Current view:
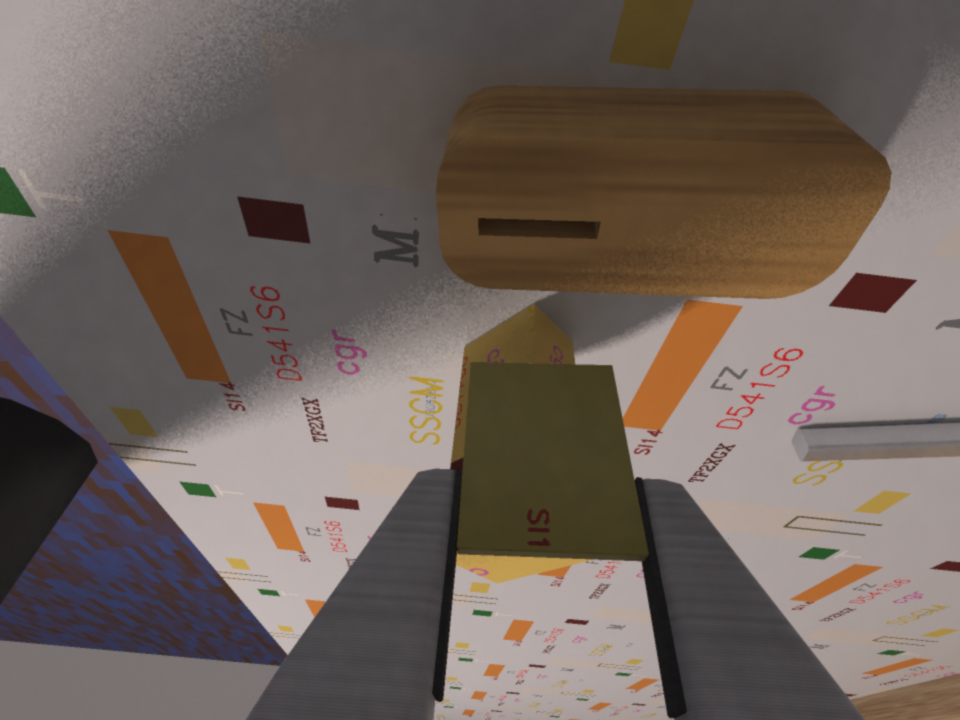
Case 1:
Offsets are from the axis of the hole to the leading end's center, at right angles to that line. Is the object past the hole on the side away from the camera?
Yes
